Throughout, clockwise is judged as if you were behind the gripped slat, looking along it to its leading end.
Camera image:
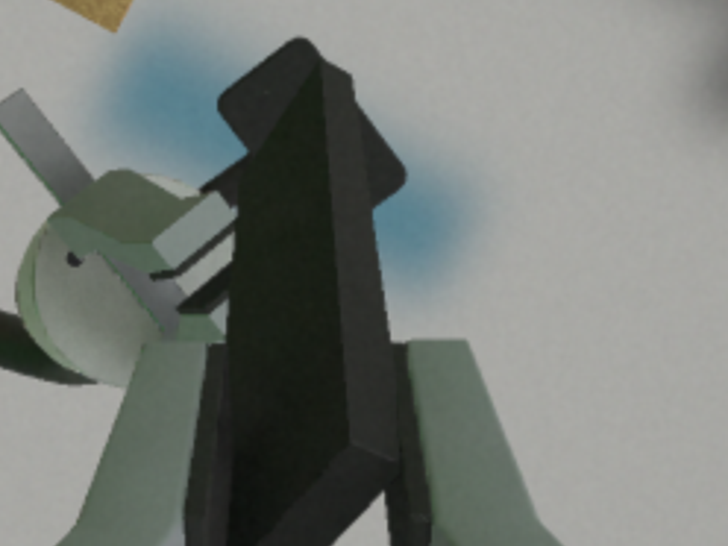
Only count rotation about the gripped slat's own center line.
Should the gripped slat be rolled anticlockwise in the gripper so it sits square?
yes
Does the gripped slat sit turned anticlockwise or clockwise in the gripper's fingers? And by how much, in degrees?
32° clockwise
